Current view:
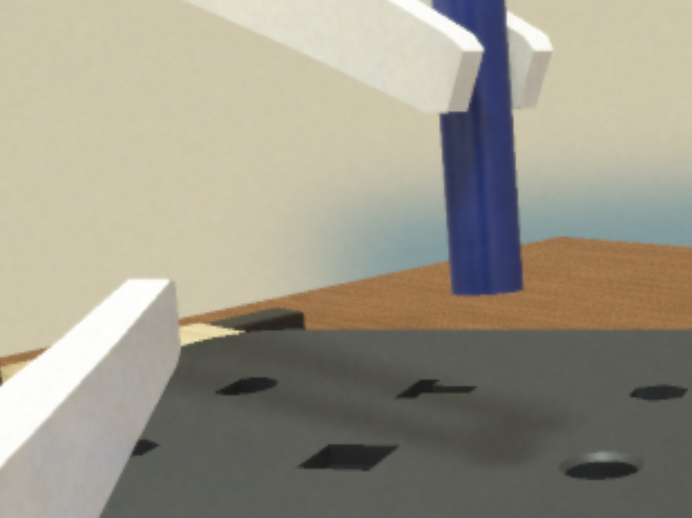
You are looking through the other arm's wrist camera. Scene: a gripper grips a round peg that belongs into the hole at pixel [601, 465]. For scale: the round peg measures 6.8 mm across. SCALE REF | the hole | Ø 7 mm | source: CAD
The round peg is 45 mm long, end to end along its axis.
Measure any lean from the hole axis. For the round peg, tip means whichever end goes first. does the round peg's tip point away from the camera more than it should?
no
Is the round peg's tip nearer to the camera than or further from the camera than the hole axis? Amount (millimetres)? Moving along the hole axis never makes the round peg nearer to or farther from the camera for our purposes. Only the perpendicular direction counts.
0.2 mm further
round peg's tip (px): (487, 291)
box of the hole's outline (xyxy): [565, 454, 637, 477]
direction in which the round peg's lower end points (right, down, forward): [0.06, 0.99, 0.12]
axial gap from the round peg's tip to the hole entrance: 17.8 mm
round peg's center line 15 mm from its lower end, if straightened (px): (475, 131)
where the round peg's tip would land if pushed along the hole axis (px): (500, 471)
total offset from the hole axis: 9.7 mm
